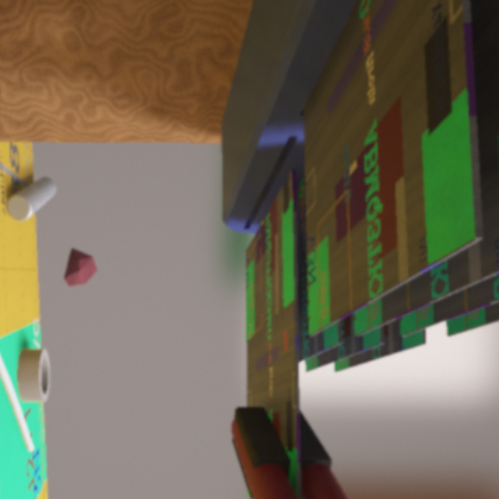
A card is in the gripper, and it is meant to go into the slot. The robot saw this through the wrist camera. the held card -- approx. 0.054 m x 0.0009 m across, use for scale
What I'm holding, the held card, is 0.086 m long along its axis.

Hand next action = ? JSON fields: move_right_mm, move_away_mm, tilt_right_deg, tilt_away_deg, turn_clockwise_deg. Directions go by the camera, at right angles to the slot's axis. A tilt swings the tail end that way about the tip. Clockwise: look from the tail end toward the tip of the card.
{"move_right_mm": 0.0, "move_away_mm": 0.0, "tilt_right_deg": 0, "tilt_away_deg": 0, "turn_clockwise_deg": 0}
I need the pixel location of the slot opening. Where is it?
(265, 191)
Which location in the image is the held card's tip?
(266, 217)
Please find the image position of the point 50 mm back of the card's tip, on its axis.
(268, 382)
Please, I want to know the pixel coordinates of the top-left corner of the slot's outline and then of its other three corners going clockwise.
(289, 136), (298, 136), (249, 228), (243, 228)
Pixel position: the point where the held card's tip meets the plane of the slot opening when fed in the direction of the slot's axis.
(265, 191)
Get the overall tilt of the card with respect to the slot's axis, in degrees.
0°
